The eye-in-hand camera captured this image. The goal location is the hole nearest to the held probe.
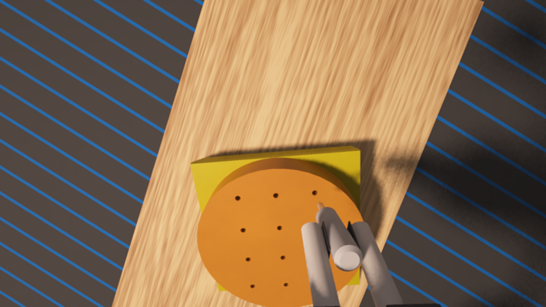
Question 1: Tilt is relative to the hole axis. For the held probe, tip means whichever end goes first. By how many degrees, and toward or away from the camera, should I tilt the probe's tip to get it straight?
9 degrees, toward the camera.
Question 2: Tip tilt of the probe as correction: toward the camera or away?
As correction, the tip should be tilted 9° toward the camera.
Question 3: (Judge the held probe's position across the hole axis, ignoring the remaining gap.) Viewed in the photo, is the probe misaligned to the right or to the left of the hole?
Right
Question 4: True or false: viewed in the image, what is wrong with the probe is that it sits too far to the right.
True
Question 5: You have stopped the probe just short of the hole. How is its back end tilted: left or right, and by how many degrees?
Right, 6°
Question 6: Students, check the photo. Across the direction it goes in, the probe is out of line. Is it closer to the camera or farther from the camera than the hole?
Closer
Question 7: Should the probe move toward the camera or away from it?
away
